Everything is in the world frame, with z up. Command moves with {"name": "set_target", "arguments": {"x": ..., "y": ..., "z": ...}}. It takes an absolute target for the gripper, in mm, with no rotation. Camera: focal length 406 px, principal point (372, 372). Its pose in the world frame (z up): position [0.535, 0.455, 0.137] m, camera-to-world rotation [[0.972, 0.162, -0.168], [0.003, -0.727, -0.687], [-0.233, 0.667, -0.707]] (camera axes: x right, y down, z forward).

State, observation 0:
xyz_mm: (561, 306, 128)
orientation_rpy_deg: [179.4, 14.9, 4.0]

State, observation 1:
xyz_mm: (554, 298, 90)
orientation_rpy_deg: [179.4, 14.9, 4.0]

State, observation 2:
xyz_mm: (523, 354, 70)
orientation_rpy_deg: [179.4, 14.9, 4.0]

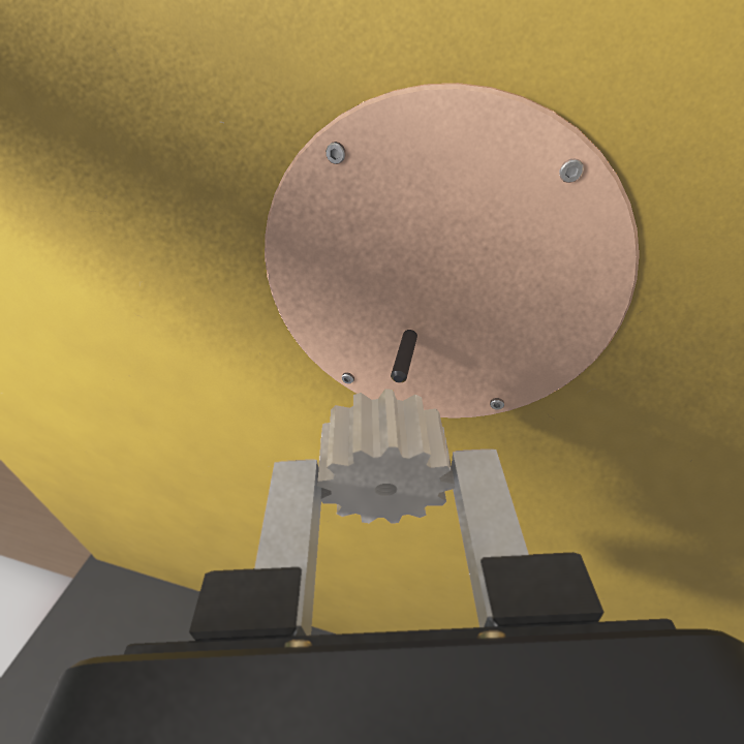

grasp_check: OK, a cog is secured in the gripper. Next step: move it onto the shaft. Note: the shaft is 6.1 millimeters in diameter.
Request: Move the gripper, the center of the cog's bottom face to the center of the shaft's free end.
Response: {"name": "set_target", "arguments": {"x": 523, "y": 353, "z": 44}}
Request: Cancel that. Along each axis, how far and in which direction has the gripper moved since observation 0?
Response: (-38, 48, -58)
